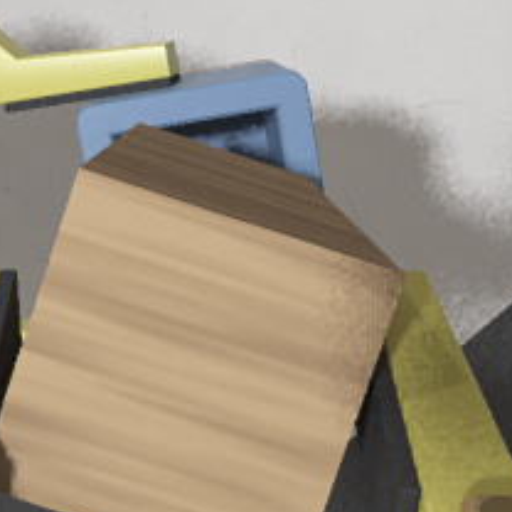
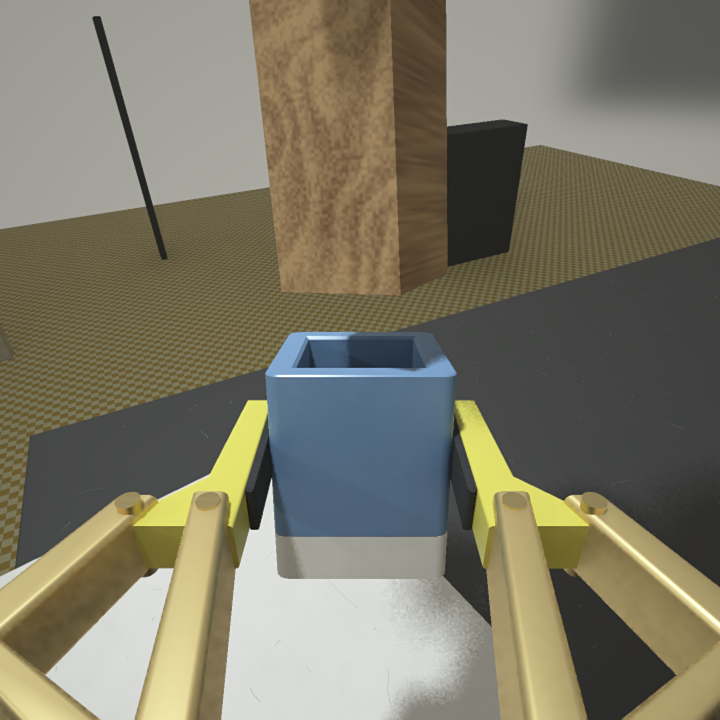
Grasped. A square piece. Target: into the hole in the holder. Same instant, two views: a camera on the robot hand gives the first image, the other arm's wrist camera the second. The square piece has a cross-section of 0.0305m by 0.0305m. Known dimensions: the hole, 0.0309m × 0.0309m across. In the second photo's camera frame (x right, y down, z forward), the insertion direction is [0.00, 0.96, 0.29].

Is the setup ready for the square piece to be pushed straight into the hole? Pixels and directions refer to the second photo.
No. Swing the square piece's back end 3° right, pivoting on its tip. Twist it 28° counterclockwise, as seen from its back end. Move the square piece 1.9 mm left and 3.3 mm away from the camera. Then guide it straight in.
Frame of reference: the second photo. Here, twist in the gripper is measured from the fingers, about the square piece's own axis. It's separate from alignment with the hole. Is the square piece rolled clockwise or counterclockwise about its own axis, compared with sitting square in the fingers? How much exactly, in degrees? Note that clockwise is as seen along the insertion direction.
clockwise, 18°
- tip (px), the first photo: [195, 233]
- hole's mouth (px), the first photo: [208, 202]
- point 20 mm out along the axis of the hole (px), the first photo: [213, 221]
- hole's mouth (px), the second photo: [361, 350]
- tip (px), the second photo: [368, 282]
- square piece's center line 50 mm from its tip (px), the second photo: [355, 49]
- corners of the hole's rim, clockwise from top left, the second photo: [308, 336], [413, 336], [426, 367], [295, 367]
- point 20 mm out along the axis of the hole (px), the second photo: [361, 273]
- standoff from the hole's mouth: 18.2 mm
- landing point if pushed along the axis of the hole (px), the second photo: [368, 353]
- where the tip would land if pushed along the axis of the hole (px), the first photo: [193, 215]
